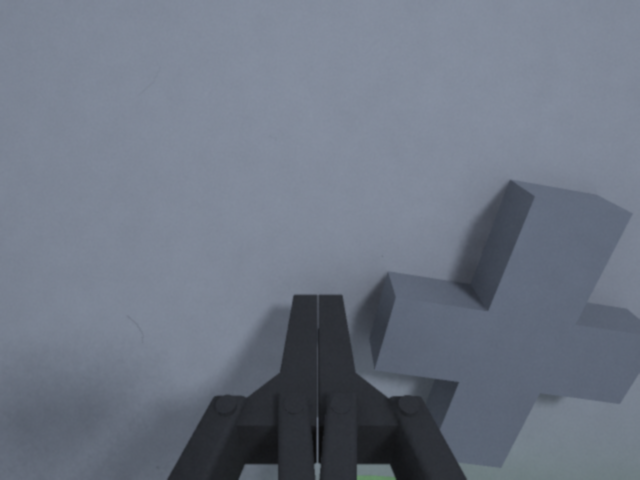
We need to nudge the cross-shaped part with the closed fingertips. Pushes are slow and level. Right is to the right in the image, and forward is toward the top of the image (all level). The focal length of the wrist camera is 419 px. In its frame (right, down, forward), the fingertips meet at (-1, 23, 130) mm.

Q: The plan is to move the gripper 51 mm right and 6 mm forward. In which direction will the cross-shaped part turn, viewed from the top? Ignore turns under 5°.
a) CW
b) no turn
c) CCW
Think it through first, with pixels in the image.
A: The push goes from (317, 314) to (484, 299).
In the image, it goes mostly right.
The center of mass is at (505, 338). Projected to the push's height, it's at (508, 343).
The push's line passes above the center of mass.
Pushing right, above the center of mass, turns it clockwise.
Answer: a

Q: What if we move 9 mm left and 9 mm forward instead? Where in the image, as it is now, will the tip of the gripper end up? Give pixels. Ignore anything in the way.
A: (287, 290)
